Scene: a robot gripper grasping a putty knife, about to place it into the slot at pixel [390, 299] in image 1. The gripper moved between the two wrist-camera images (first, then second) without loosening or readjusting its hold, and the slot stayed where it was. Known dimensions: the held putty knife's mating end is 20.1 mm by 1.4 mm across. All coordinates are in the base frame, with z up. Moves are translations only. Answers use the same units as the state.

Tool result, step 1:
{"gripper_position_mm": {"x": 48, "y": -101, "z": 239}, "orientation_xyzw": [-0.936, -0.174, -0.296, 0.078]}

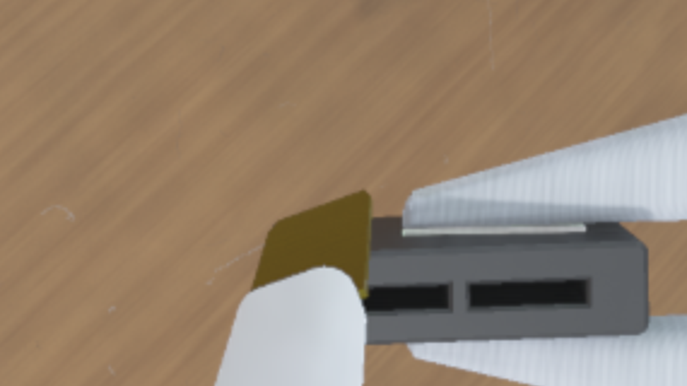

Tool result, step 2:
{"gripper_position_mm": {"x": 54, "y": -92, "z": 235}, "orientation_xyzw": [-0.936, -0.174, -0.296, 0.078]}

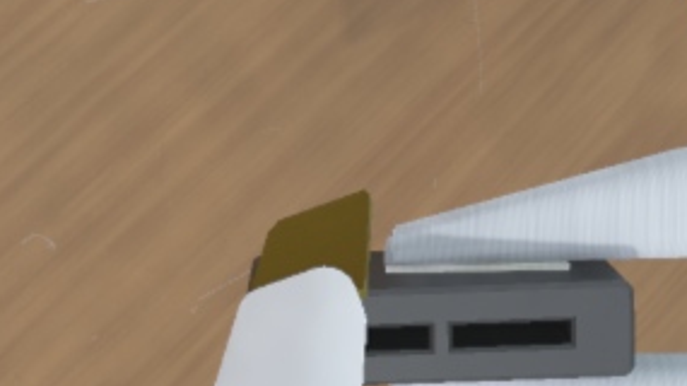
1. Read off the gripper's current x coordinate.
54
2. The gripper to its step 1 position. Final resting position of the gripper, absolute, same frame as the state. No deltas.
{"x": 48, "y": -101, "z": 239}
